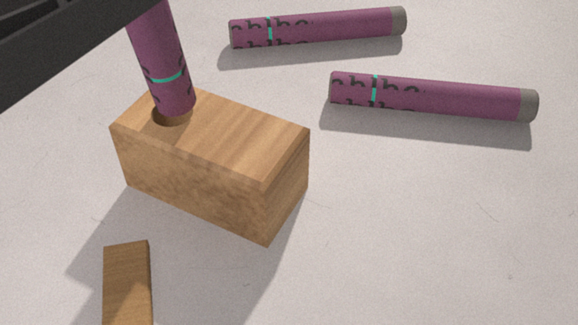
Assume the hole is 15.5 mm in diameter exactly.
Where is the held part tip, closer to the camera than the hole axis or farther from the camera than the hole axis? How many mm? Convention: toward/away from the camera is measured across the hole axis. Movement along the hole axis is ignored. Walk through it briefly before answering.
Tip at x=176, y=103, hole at x=172, y=112
Gap along the axis ≈ 3.0 mm
Pushed straight in, it lands at x=177, y=109
Its miss has a component of 2.3 px farther from the camera
Scale that way ≈ 1.8 px/mm
Offset = 2.3 / 1.8 = 1.3 mm
Final answer: farther, 1.3 mm
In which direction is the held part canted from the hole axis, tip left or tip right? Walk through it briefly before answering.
Tip at x=176, y=103
30 mm back along its center line: x=156, y=42
If it were straight, that would be at x=163, y=33
The difference has a component of 8.8 px left
At about 3.14 px/mm, that's 8.8 / 3.14 = 2.8 mm
Its top leans asin(2.8 / 30) = 5° that way, so its tip points right
Final answer: right
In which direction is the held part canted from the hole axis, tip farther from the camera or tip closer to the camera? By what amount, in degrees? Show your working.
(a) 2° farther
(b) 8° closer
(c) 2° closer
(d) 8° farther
If it were straight, the held part would be seen about 50° from end-on
It's seen about 42° from end-on
Its top leans 50 - 42 = 8° closer to the camera, so its tip points farther from the camera
Final answer: d
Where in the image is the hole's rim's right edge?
x=193, y=108
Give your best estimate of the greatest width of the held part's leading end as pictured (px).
34 px
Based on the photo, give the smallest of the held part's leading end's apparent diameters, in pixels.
25 px
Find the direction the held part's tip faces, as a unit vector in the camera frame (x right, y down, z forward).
[0.06, 0.56, 0.83]
